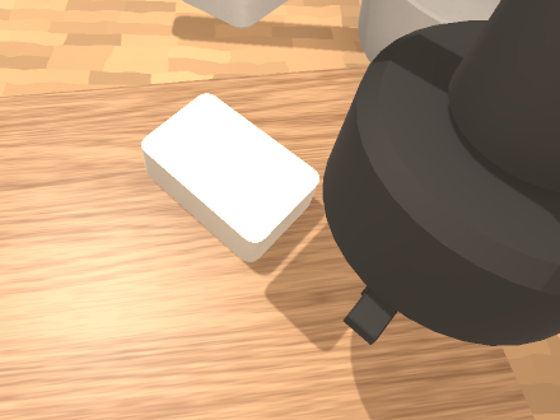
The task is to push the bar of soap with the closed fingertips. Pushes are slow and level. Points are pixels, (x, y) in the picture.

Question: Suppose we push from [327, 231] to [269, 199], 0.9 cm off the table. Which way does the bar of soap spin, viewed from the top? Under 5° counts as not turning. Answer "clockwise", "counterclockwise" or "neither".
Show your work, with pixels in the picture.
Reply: In the picture, it goes mostly left.
The center of mass is at [227, 172].
The push's line passes through the center of mass.
Pushing left, through the center of mass, slides it with almost no turn.
Answer: neither
